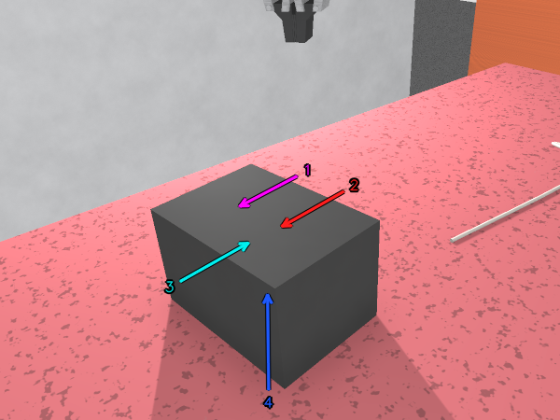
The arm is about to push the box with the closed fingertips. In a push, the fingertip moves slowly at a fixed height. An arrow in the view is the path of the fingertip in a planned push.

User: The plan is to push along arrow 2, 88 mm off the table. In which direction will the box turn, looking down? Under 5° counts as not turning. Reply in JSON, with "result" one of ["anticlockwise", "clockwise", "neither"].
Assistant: {"result": "clockwise"}
